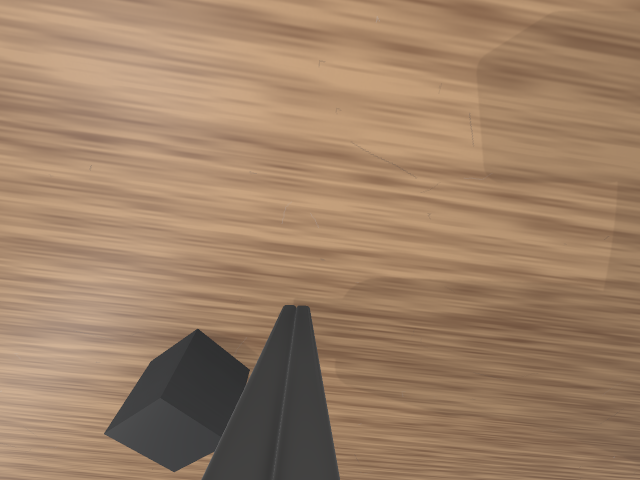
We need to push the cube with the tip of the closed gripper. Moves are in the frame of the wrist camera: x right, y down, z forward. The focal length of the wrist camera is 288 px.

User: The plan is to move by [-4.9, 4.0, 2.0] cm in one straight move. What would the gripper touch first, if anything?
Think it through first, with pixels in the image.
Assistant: Path of the gripper's tip: [296, 310] to [199, 382]
Height above the table: 0.5 cm to 0.5 cm
After 3.4 cm, a finger hits the cube at [201, 424].
Answer: The cube

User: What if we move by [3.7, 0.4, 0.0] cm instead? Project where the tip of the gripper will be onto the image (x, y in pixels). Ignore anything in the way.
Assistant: [385, 320]

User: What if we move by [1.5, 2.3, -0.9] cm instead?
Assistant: [332, 374]

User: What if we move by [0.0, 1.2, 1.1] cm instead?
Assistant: [298, 330]
